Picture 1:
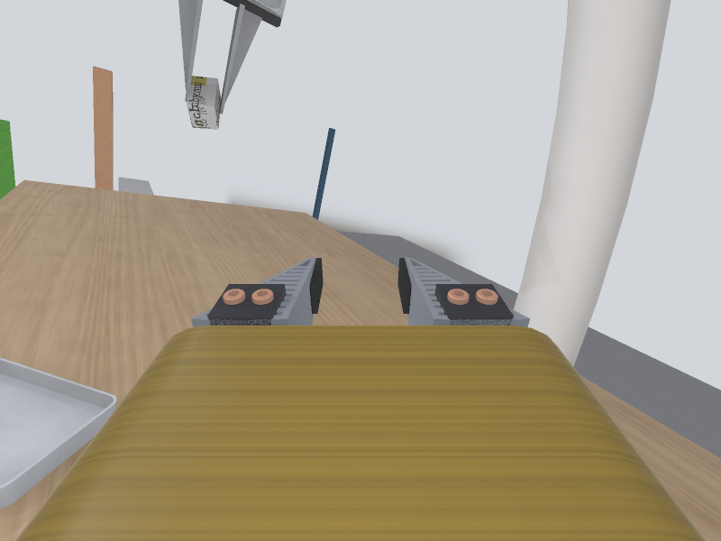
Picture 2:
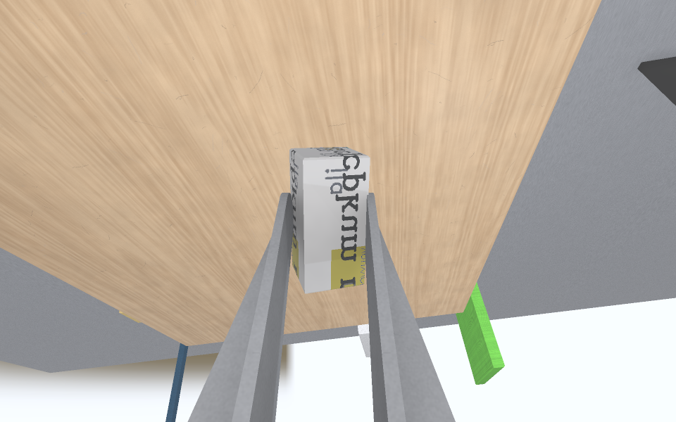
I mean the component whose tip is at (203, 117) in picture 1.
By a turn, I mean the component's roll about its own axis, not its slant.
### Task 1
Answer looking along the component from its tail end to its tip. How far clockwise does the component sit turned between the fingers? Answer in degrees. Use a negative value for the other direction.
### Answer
18.4
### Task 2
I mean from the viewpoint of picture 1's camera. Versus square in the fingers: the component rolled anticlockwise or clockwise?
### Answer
Anticlockwise
